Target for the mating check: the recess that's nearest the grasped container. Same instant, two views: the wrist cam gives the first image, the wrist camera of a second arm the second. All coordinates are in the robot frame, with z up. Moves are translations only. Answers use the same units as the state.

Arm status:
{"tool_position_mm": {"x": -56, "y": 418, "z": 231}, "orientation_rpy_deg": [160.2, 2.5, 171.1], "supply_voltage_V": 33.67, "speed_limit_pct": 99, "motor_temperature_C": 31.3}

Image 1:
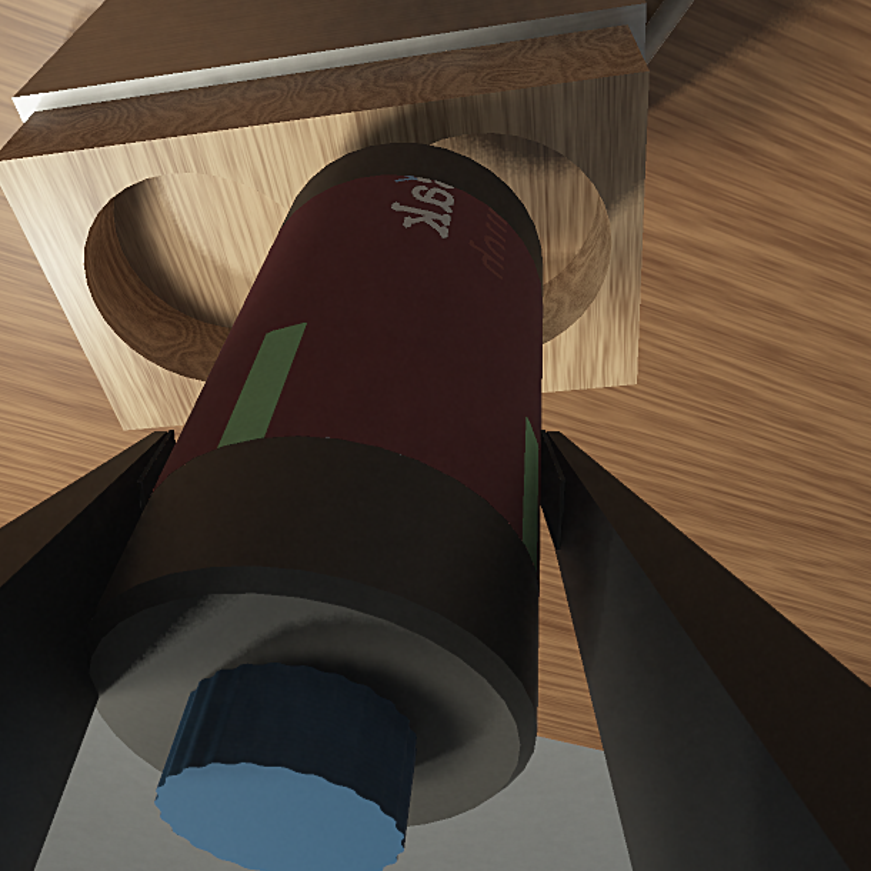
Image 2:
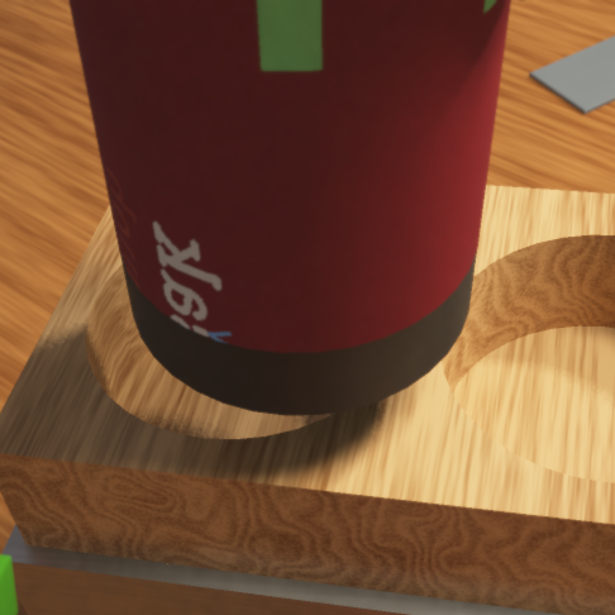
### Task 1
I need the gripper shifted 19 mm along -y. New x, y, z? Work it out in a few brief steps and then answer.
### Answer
Now at {"x": -56, "y": 418, "z": 231}
Move by {"x": 0, "y": -19, "z": 0}
x: -56 + 0 = -56
y: 418 - 19 = 399
z: 231 + 0 = 231
=> {"x": -56, "y": 399, "z": 231}
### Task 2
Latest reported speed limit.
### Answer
99%
